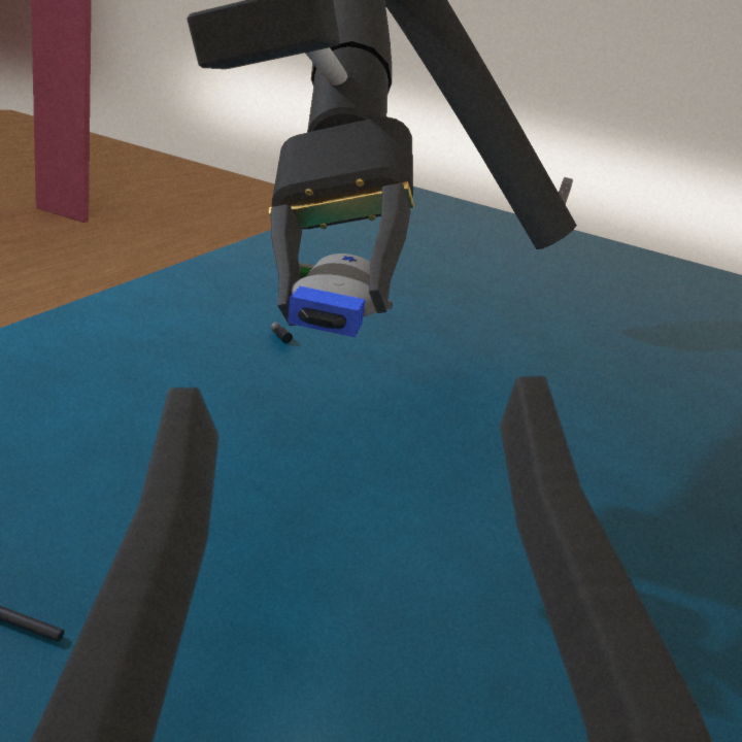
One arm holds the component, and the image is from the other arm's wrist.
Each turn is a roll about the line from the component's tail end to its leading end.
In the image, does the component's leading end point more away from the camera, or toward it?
toward
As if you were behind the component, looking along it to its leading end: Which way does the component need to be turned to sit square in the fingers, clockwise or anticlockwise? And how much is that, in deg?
20° clockwise
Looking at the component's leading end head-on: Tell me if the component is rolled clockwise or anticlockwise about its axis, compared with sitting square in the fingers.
clockwise
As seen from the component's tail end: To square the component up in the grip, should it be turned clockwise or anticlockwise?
clockwise
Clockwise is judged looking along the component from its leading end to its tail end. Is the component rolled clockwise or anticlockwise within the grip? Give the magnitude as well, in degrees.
20° clockwise
